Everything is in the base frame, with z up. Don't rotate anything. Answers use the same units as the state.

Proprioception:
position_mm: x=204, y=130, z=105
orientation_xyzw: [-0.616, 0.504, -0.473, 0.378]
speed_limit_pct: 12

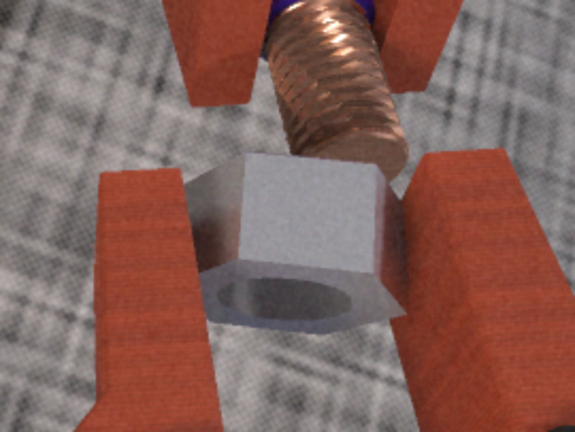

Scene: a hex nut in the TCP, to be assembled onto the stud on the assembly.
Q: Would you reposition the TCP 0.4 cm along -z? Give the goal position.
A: x=204, y=130, z=101
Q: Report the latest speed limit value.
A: 12%
